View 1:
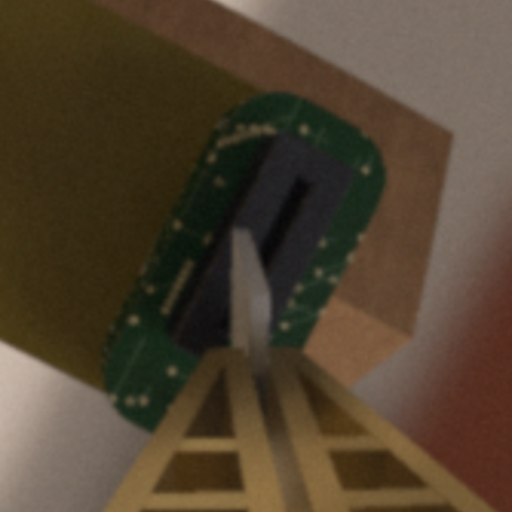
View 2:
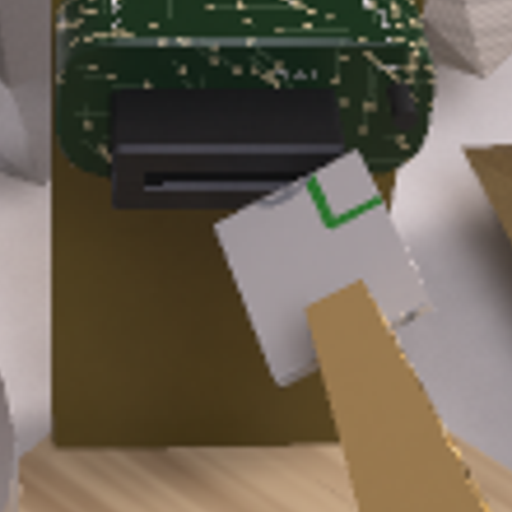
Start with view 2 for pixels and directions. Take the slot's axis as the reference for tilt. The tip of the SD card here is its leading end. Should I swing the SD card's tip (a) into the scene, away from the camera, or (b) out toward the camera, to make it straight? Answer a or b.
a
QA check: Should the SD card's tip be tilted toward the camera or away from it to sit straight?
The tip should be tilted 2° away from the camera.
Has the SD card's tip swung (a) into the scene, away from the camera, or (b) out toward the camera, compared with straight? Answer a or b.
b
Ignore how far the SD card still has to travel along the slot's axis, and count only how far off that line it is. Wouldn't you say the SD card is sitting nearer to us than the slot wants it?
No
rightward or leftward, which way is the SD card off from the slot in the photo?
rightward
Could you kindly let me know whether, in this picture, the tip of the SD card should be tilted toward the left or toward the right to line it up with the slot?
The tip should be tilted toward the right.
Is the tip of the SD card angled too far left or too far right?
Too far left
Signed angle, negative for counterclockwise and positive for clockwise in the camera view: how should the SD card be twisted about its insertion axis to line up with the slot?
28°
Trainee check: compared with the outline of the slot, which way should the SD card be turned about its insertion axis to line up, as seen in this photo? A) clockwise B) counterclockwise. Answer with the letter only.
A
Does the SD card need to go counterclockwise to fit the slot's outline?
No
